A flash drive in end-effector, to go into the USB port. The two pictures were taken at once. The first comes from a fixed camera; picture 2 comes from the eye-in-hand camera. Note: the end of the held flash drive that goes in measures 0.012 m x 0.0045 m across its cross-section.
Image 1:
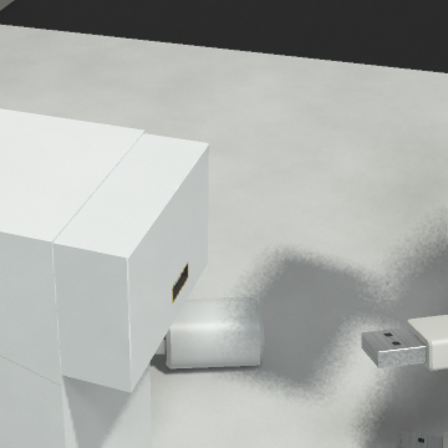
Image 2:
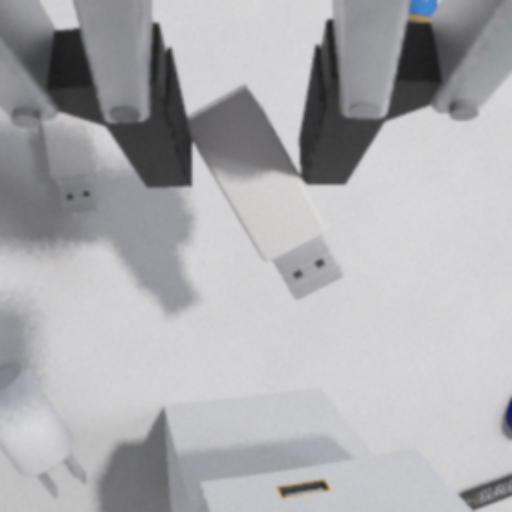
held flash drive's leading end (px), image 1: (369, 350)
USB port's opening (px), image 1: (180, 282)
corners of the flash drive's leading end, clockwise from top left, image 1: (360, 332), (378, 351), (378, 369), (361, 348)
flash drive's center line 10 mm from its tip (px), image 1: (409, 345)
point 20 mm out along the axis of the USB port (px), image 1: (254, 298)
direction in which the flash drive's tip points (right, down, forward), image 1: [-0.99, 0.11, -0.04]
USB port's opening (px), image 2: (303, 488)
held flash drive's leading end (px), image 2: (318, 285)
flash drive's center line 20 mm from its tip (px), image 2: (277, 209)
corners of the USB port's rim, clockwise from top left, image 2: (276, 487), (324, 479), (330, 490), (282, 498)
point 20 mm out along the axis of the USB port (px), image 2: (308, 418)
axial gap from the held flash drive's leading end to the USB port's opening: 49.9 mm
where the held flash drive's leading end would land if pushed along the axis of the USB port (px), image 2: (308, 473)
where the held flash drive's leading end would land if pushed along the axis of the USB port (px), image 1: (176, 308)

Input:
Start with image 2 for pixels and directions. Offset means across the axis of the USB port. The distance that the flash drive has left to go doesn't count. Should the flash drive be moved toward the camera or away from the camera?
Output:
toward the camera

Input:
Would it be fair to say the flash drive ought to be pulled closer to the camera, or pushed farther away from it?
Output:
pulled

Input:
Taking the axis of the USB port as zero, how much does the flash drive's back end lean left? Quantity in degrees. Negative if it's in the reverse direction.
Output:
27

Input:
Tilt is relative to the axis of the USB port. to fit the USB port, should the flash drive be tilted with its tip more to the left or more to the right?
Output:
left

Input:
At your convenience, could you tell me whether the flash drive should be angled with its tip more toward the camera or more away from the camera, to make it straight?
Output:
Toward

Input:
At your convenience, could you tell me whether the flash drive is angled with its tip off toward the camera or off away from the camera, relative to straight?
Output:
Away

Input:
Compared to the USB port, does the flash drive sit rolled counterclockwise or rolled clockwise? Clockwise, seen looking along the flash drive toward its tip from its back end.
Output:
clockwise

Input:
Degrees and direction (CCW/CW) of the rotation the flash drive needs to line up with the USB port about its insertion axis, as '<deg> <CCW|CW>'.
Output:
14 CCW

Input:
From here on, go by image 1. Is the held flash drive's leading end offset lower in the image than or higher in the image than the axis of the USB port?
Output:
lower
